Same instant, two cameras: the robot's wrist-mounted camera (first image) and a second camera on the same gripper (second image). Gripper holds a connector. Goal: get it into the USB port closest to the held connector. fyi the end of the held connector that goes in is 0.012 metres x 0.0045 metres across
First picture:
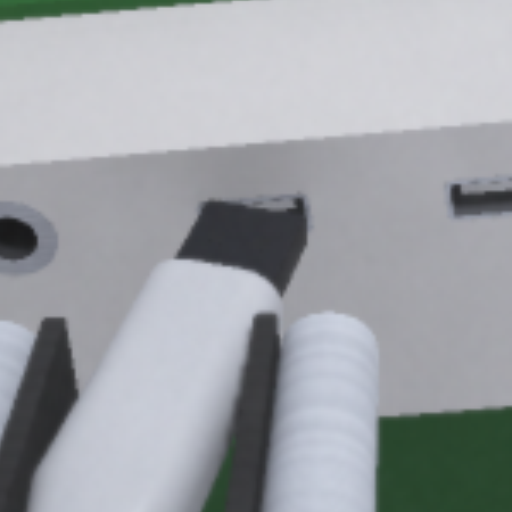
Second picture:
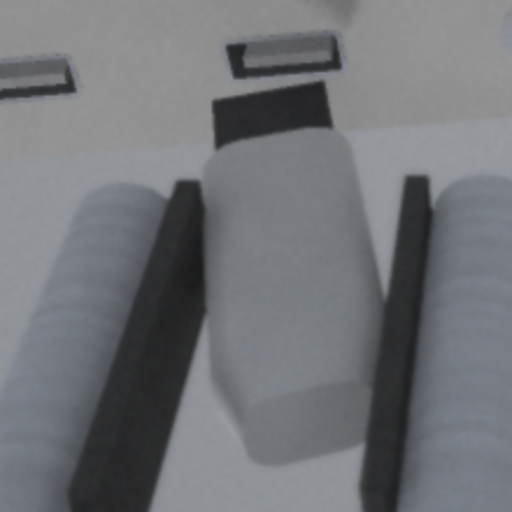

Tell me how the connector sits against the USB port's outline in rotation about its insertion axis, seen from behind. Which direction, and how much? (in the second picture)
Clockwise, 5 degrees
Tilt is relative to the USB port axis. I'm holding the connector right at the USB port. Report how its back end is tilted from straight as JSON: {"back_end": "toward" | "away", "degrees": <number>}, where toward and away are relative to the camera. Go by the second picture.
{"back_end": "toward", "degrees": 9}
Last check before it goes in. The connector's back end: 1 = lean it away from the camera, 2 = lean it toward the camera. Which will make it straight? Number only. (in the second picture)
1
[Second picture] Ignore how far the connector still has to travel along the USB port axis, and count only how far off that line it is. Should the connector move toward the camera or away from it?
toward
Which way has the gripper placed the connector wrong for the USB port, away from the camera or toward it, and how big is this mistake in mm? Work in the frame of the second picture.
Away from the camera, 3.4 mm.
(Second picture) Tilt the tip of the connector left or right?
Right
